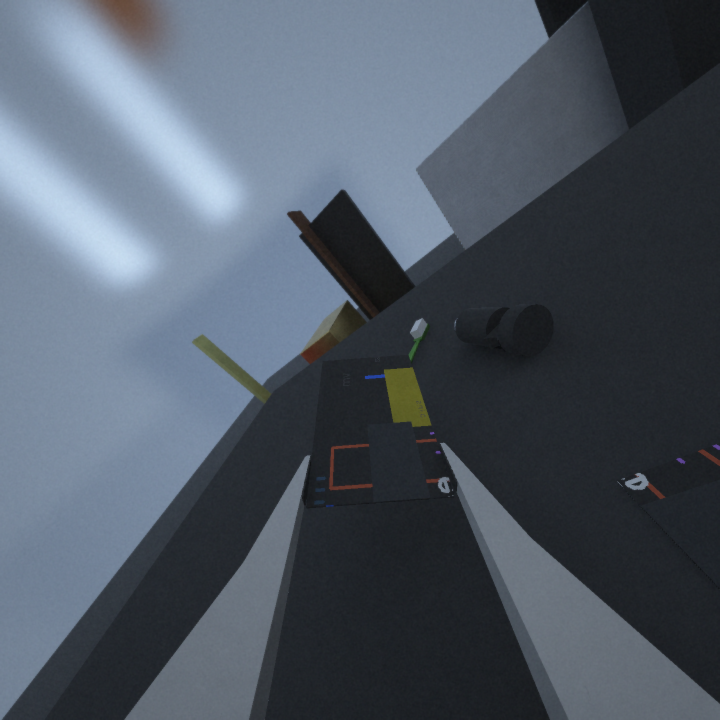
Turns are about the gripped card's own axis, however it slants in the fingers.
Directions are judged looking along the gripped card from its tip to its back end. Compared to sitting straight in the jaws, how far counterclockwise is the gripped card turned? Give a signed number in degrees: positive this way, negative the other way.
2

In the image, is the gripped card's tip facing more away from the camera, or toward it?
Away
